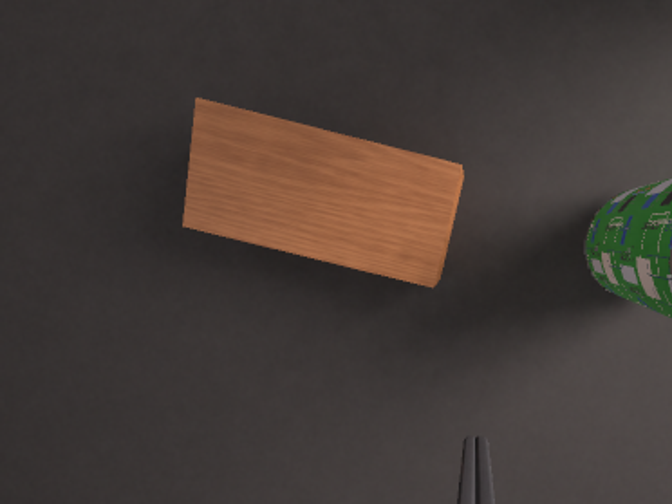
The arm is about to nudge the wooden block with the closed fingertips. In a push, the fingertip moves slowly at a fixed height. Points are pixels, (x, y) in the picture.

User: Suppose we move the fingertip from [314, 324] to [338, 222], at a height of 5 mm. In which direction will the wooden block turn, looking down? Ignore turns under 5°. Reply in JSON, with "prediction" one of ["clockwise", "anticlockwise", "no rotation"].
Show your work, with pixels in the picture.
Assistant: In the picture, it goes mostly up.
The center of mass is at [333, 199]. Projected to the push's height, it's at [343, 202].
The push's line passes through the center of mass.
Pushing up, through the center of mass, slides it with almost no turn.
Answer: {"prediction": "no rotation"}
